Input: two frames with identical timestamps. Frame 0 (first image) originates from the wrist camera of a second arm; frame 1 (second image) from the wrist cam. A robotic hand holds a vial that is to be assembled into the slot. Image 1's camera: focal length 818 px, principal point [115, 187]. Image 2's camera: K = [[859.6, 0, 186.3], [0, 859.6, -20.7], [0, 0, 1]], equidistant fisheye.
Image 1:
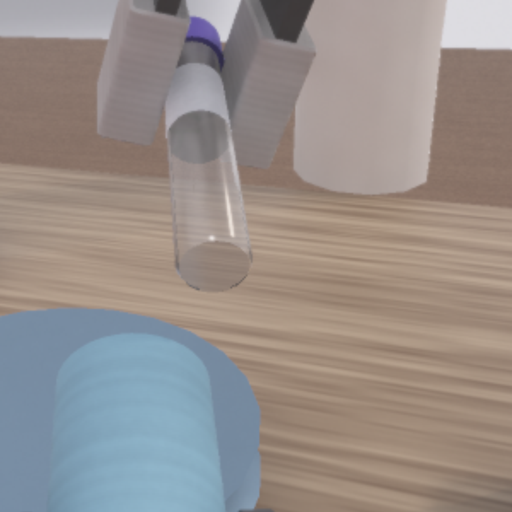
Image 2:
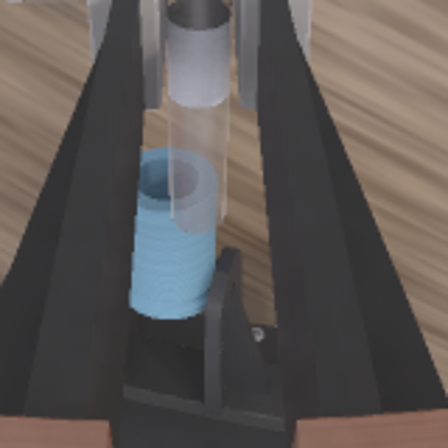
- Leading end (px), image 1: [214, 267]
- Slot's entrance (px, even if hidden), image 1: [132, 387]
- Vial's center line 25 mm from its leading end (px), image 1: [201, 154]
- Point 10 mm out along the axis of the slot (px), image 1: [131, 333]
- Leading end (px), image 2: [197, 216]
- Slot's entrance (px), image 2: [166, 178]
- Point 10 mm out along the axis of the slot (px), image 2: [165, 140]
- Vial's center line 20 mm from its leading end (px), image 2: [198, 134]
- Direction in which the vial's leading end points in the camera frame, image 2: [0.00, 0.87, 0.49]
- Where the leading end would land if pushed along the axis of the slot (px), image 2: [197, 239]
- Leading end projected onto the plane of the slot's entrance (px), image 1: [219, 299]
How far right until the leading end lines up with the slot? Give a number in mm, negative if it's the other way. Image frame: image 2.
-5.8
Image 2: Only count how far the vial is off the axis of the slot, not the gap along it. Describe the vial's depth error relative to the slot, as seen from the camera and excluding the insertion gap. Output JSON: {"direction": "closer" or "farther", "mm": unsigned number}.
{"direction": "closer", "mm": 18.2}
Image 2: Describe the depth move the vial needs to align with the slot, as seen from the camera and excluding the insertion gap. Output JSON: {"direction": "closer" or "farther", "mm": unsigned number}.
{"direction": "farther", "mm": 18.2}
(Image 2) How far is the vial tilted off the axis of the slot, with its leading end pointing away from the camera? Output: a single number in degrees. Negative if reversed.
2
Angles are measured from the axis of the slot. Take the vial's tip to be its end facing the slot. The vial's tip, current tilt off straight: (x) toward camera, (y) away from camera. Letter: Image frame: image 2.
y
